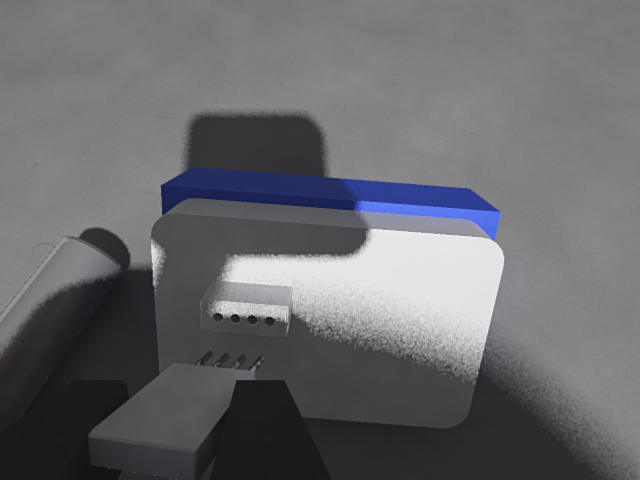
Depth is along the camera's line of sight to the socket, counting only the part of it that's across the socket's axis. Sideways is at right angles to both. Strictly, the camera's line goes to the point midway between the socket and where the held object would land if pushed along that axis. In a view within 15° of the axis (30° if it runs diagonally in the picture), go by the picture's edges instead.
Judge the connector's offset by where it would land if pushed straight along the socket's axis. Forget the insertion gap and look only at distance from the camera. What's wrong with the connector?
Too far from the camera.
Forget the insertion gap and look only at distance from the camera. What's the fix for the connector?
Move it toward the camera.
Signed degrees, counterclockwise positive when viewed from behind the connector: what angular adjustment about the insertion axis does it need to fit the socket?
-4
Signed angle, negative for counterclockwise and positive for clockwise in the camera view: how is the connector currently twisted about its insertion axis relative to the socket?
-4°
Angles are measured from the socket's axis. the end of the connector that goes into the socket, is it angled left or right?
right
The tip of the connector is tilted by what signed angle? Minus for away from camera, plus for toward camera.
-7°
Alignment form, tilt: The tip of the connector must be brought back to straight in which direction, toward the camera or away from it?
The tip must be brought back 7° toward the camera.
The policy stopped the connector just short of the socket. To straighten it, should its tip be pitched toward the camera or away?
Its tip should be pitched toward the camera.
